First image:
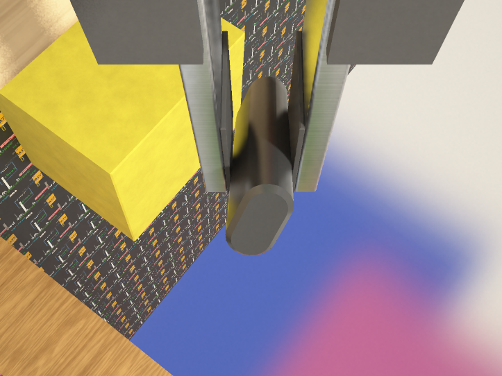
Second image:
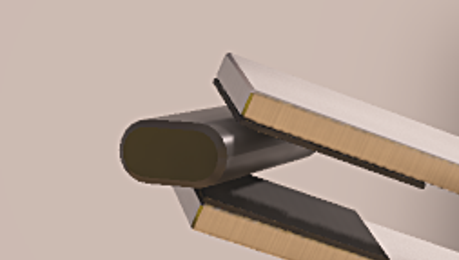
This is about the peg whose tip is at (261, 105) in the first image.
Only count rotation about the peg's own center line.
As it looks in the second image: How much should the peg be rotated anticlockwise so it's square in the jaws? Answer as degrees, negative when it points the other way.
-23

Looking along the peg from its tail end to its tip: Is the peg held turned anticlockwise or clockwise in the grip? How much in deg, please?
23° clockwise

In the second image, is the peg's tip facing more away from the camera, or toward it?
toward
